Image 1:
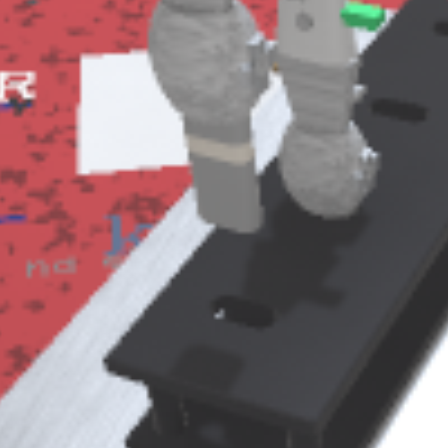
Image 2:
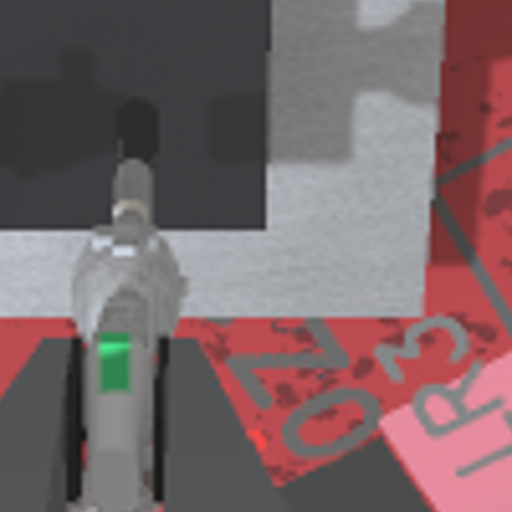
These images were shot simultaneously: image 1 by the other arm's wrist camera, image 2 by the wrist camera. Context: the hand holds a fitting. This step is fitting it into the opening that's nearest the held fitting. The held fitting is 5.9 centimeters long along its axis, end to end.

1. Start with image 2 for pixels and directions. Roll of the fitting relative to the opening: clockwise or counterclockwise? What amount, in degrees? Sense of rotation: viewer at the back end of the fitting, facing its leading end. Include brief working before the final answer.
Across its leading end, its midline runs from x=118, y=193 to x=149, y=192
Matched to the opening, that would run from x=118, y=193 to x=149, y=192
So it's rolled about 0°
Final answer: 0°

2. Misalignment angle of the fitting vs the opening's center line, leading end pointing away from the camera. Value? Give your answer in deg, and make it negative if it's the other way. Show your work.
Leading end at x=133, y=192
50 mm back along its center line: x=117, y=425
If it were straight, that would be at x=117, y=425
The difference has a component of 0.0 px away from the camera
At about 8.34 px/mm, that's 0.0 / 8.34 = 0.0 mm
Its back end leans asin(0.0 / 50) = 0° that way
Final answer: 0

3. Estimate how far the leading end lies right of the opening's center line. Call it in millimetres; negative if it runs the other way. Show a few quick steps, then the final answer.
Leading end at x=133, y=192, opening at x=137, y=137
Gap along the axis ≈ 16.5 mm
Pushed straight in, it lands at x=137, y=137
Its miss has a component of 0.0 px right
Scale that way ≈ 7.49 px/mm
Offset = 0.0 / 7.49 = 0.0 mm
Final answer: 0.0

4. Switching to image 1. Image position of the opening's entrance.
x=243, y=310

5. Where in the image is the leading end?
x=230, y=220

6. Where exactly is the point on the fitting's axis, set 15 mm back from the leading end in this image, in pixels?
x=217, y=125

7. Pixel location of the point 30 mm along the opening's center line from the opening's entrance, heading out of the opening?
x=218, y=135

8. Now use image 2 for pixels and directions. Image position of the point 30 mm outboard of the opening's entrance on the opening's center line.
x=130, y=245

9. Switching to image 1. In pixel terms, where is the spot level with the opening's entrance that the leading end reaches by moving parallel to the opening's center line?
x=243, y=310
